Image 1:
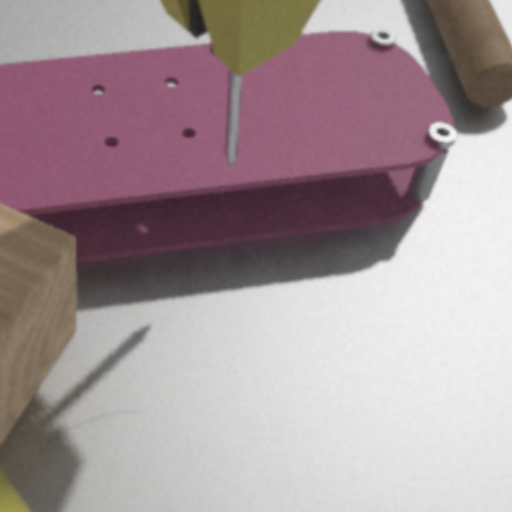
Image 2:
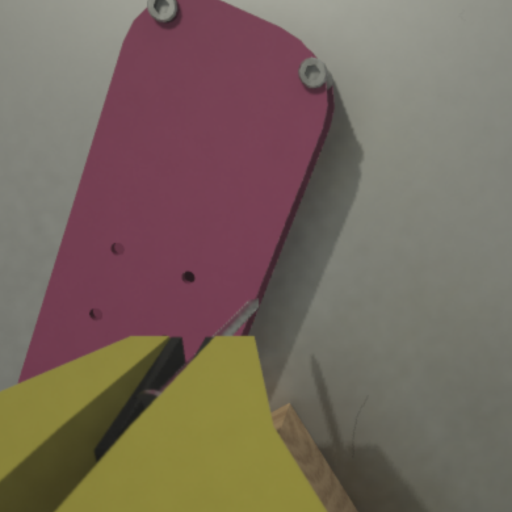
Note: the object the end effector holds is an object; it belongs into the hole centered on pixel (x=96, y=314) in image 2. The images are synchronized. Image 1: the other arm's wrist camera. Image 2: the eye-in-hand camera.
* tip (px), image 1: (230, 167)
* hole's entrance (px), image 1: (98, 89)
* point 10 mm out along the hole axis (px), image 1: (98, 52)
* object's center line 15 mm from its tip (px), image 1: (233, 103)
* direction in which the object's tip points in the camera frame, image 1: [0.06, 0.73, 0.68]
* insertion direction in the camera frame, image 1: [-0.01, 0.69, 0.73]
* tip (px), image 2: (257, 299)
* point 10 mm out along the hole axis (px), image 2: (72, 329)
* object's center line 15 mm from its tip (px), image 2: (233, 324)
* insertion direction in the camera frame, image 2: [0.00, -0.23, 0.97]
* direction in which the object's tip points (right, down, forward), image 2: [0.09, -0.26, 0.96]
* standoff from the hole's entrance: 6.1 mm
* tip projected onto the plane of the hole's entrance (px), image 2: (263, 291)
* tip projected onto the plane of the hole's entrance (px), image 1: (226, 189)
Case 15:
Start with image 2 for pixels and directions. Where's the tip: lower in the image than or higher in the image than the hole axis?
higher
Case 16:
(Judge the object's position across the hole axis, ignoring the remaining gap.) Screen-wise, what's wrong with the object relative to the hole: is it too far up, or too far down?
It's too far up on the screen.
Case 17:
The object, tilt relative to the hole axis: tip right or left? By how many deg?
right, 5°
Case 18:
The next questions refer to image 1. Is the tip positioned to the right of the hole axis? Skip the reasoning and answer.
yes
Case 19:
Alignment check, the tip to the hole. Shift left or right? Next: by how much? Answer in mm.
left, 27.0 mm
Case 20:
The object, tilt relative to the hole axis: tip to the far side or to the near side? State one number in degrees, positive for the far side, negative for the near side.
-3
